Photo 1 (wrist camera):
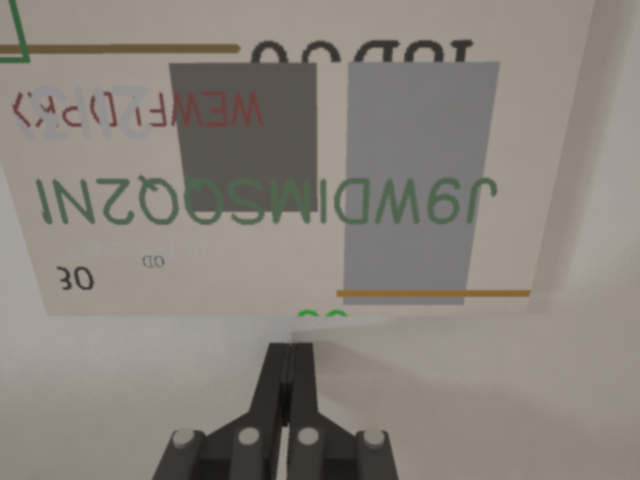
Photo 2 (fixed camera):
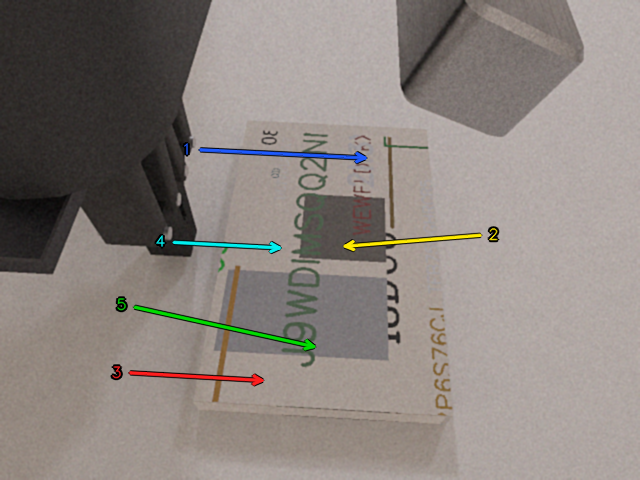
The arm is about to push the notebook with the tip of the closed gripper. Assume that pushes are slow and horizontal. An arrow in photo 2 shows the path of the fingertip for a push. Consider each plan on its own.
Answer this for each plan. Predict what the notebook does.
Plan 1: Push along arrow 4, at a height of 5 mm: It slides along with almost no turn.
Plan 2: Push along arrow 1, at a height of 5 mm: It slides, and turns clockwise by about 35° (seen from above).
